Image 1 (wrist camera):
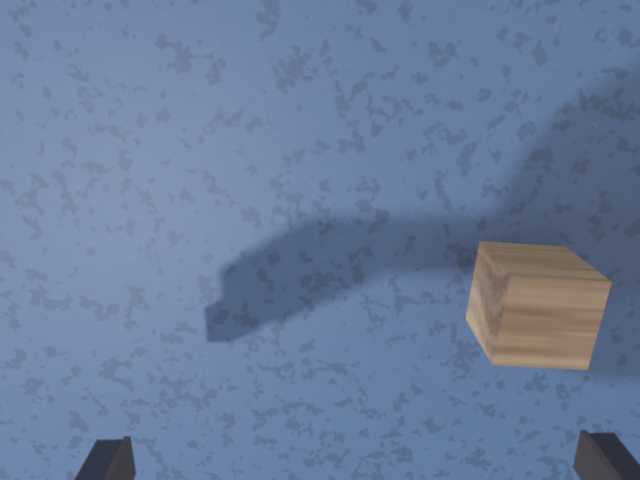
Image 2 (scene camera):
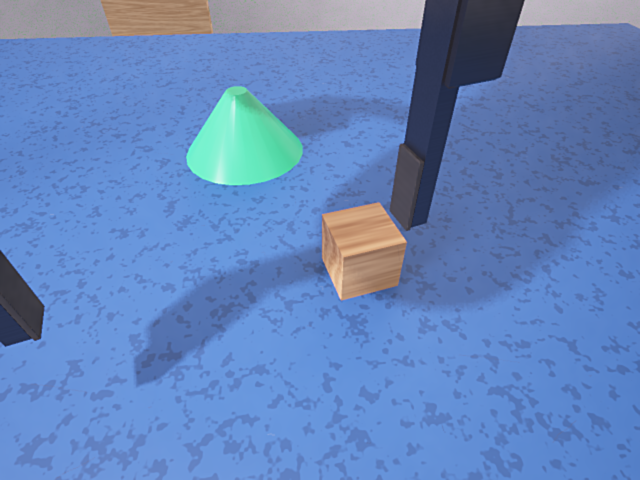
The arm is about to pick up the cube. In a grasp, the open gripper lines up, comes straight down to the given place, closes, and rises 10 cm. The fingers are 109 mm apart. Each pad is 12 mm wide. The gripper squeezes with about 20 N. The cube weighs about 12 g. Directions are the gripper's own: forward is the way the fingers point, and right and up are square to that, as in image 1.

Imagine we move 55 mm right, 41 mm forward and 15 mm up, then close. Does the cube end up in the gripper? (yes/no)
yes

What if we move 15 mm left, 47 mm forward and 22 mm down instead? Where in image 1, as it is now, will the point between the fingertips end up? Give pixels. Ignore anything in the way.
(300, 407)

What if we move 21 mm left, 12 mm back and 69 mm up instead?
(252, 190)

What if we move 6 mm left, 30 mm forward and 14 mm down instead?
(328, 419)

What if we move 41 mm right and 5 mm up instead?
(522, 431)
